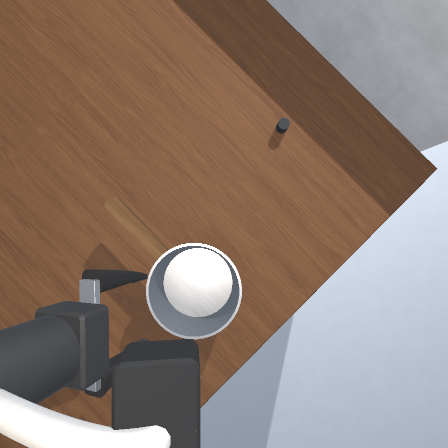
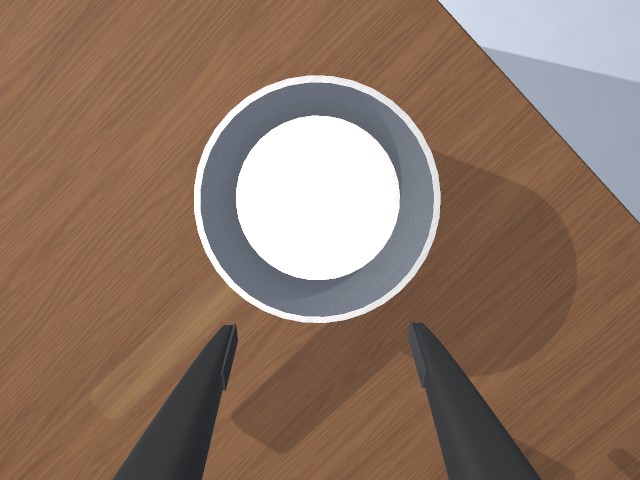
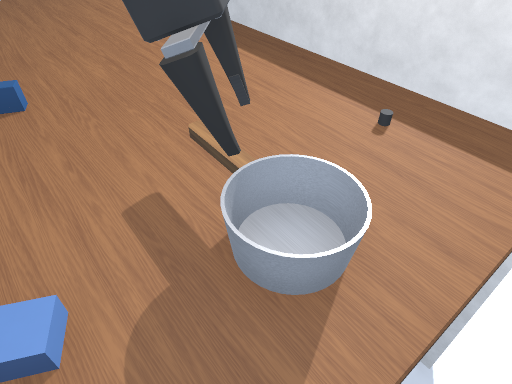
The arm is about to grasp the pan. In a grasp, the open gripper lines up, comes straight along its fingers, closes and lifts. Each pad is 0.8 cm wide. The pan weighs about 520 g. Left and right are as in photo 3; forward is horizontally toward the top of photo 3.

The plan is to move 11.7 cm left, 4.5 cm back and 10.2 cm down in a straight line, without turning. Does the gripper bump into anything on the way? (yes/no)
no
